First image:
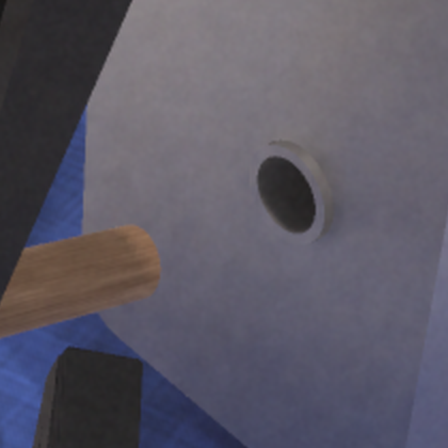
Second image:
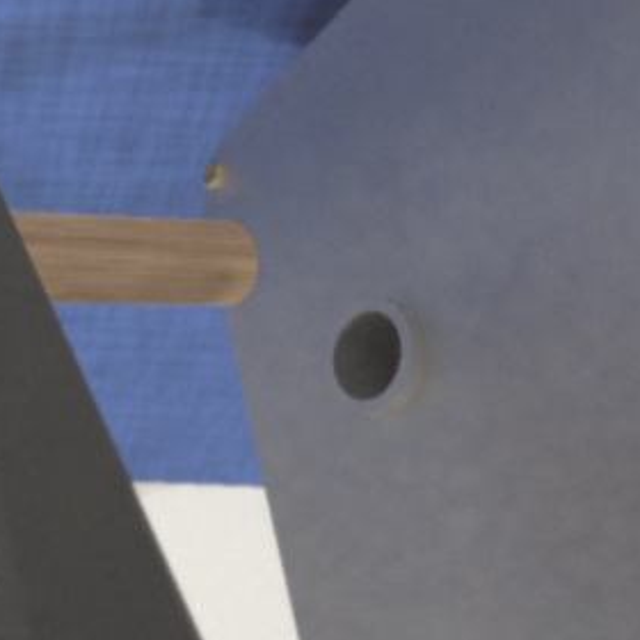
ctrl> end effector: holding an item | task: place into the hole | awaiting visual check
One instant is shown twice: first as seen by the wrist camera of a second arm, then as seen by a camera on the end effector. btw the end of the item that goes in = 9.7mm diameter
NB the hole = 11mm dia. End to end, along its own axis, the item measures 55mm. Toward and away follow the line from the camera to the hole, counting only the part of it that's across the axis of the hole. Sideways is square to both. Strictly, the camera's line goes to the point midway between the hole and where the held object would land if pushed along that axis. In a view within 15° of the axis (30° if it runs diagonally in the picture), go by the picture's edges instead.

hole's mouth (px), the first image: [285, 195]
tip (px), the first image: [134, 262]
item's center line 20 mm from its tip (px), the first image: [12, 292]
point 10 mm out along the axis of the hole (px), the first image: [231, 222]
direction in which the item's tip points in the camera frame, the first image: [0.72, -0.07, 0.69]
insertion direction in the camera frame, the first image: [0.76, -0.28, 0.59]
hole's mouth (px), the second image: [365, 354]
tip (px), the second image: [226, 262]
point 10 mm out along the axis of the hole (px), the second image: [294, 337]
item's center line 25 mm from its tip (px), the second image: [36, 258]
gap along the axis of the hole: 21.7 mm
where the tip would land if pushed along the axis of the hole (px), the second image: [385, 303]
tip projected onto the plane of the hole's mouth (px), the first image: [256, 202]
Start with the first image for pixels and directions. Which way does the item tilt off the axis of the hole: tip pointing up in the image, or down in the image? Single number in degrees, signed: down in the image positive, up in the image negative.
9
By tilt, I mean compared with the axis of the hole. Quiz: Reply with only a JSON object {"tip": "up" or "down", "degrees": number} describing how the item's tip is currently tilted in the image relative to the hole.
{"tip": "down", "degrees": 9}
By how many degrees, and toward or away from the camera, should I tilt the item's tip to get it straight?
10 degrees, toward the camera.
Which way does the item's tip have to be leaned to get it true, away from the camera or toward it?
Toward
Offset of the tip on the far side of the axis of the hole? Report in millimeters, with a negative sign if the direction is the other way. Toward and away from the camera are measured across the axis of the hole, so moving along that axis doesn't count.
6.6
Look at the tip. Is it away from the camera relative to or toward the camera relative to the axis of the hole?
away
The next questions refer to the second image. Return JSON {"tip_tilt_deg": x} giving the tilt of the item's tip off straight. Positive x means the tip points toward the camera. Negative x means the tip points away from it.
{"tip_tilt_deg": -9}
